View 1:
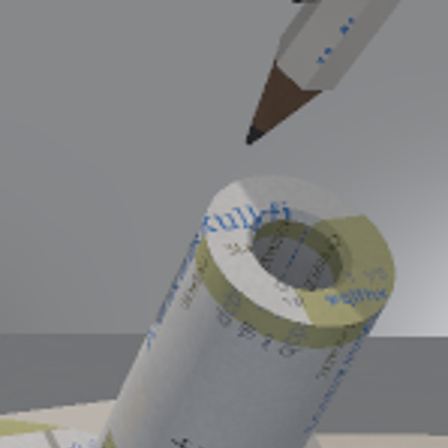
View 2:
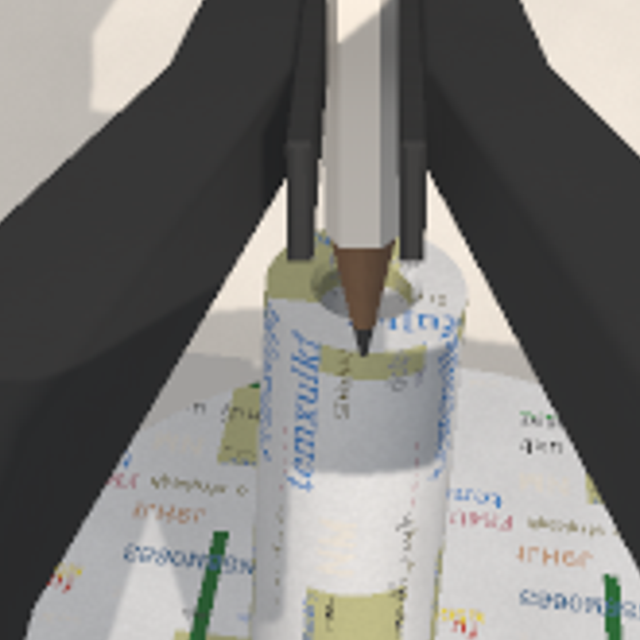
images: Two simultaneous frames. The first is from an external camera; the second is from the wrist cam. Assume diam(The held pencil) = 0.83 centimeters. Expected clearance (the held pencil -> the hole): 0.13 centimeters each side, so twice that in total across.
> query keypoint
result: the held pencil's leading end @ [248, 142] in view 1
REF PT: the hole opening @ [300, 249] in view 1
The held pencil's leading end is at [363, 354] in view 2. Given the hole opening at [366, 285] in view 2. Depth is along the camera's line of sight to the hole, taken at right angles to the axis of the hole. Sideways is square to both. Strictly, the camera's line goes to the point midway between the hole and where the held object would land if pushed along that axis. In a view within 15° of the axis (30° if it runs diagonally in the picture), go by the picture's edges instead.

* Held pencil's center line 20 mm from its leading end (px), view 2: [363, 177]
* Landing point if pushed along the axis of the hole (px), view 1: [241, 156]
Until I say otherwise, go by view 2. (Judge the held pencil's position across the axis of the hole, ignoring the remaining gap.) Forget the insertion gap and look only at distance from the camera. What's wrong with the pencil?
Too close to the camera.
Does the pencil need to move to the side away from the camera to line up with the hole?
Yes
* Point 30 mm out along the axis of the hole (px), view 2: [382, 52]
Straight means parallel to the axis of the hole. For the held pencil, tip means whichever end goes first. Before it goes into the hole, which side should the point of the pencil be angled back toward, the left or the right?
It should be angled back toward the left.
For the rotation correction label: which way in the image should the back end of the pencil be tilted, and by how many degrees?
Right, 4°
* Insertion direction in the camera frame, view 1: [-0.26, 0.54, 0.80]
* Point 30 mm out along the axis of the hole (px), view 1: [404, 51]
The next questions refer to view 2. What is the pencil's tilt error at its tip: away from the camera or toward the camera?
The tip is off by 8° toward the camera.
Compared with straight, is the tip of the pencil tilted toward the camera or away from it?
The tip is tilted 8° toward the camera.
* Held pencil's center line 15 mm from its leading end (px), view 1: [310, 57]
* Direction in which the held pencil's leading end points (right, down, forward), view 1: [-0.37, 0.43, 0.82]
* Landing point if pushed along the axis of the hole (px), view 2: [362, 371]
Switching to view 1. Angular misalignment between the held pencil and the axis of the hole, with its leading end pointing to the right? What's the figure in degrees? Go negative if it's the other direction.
-8
